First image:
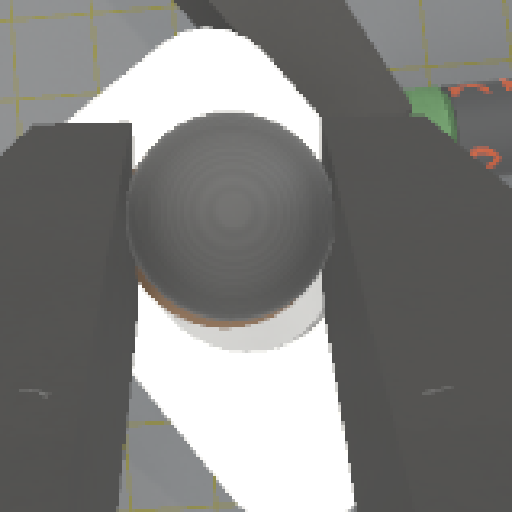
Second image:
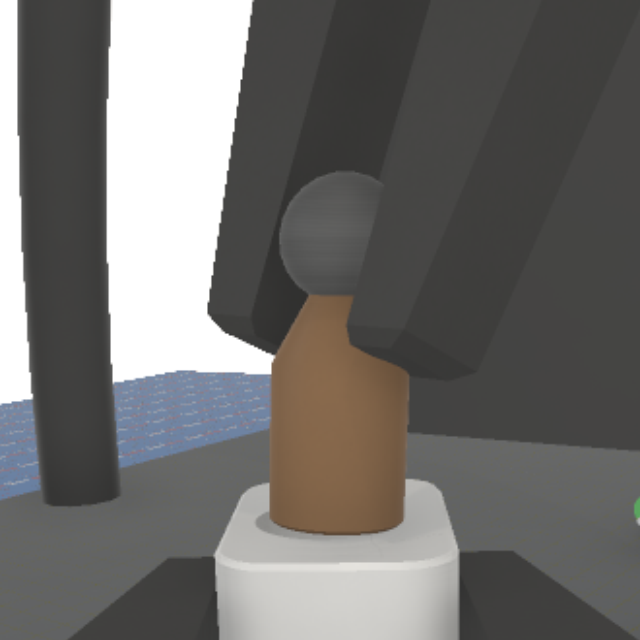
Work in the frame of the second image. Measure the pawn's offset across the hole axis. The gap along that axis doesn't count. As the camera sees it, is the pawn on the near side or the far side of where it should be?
the near side

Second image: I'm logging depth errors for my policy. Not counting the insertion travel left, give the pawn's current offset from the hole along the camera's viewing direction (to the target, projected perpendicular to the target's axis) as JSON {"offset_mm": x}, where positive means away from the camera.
{"offset_mm": -2.8}

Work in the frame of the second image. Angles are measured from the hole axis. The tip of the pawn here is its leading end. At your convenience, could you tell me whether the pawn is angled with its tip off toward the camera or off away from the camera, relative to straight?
Toward

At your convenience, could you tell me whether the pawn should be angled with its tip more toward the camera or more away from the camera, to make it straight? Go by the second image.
Away

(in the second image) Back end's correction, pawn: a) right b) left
b

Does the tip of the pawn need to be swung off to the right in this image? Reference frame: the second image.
Yes.

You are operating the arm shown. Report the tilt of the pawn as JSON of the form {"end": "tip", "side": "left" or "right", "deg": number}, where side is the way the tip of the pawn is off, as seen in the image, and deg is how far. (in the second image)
{"end": "tip", "side": "left", "deg": 3}

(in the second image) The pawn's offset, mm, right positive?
0.9 mm

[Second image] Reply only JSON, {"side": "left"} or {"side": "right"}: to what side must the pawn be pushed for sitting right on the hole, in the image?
{"side": "left"}

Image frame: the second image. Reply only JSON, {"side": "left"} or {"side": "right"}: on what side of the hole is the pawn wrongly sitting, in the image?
{"side": "right"}
